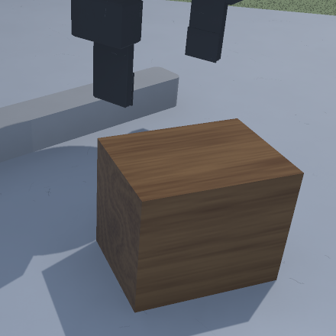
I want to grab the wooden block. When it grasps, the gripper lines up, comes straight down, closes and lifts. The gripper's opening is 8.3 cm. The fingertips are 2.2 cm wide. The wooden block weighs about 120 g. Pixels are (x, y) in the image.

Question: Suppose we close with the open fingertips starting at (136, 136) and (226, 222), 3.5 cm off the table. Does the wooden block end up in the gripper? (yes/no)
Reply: no
